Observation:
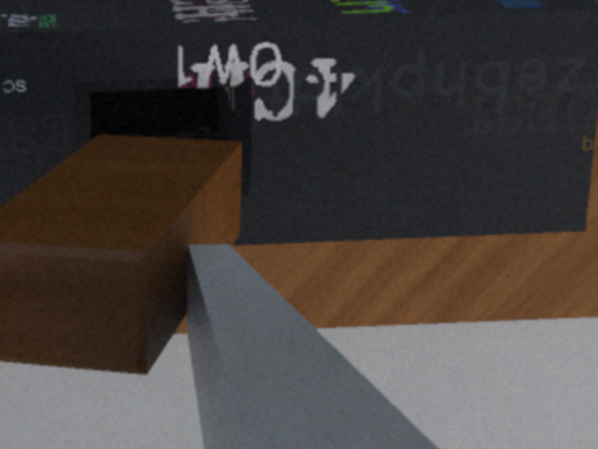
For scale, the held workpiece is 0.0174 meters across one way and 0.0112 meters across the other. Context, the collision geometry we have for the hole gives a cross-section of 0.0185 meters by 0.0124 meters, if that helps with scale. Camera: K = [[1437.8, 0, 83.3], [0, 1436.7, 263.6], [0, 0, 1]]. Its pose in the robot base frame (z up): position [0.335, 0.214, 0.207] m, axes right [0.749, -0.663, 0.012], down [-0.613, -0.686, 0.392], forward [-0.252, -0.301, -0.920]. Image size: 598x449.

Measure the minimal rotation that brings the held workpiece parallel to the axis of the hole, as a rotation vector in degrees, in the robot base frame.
[16, 8, 0]
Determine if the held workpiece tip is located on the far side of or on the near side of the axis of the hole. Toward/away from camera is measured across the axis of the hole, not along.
Far side
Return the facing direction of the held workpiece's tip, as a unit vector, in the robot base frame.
[0.13, -0.27, -0.95]
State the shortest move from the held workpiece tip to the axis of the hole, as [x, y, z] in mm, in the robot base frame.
[1.1, 1.4, 0.0]
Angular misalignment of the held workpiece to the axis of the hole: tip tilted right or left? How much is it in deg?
14° right
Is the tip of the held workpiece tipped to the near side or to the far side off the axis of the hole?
Far side
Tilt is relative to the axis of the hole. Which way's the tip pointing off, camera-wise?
Away from the camera.
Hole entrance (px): (164,140)
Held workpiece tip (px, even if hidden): (170,182)
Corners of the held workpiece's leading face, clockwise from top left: (106,139), (236,146), (234,226), (106,217)
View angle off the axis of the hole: 19°
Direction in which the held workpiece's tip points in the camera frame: [0.27, -0.27, 0.93]
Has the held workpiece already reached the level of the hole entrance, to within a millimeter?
No
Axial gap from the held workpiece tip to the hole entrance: 10.9 mm
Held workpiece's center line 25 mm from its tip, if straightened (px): (186,263)
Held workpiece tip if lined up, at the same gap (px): (169,168)
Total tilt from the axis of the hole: 17°
